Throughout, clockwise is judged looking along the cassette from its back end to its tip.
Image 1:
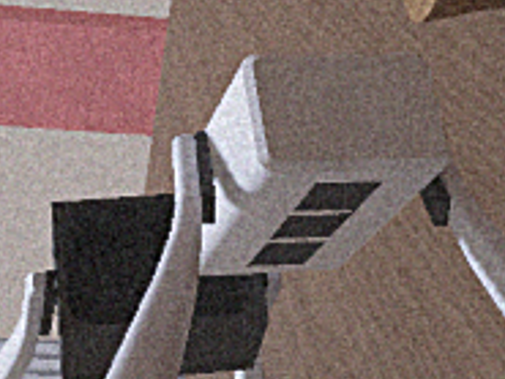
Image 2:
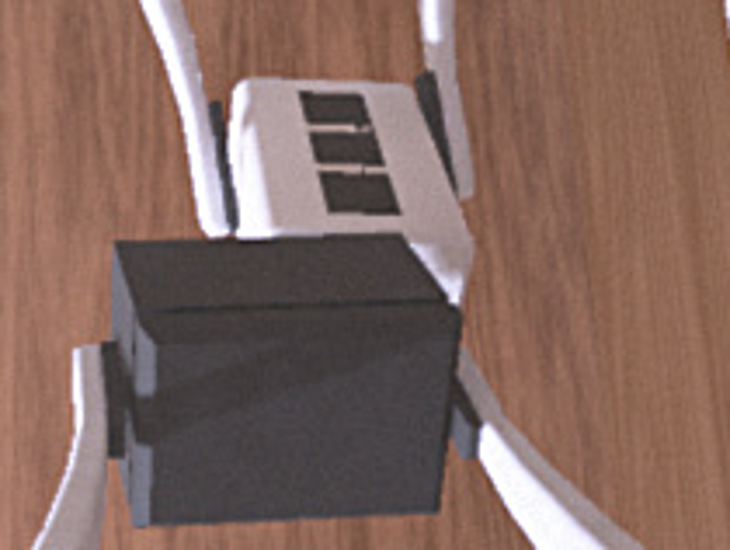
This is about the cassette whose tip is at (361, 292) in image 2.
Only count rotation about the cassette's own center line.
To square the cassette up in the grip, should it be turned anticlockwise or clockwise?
Clockwise
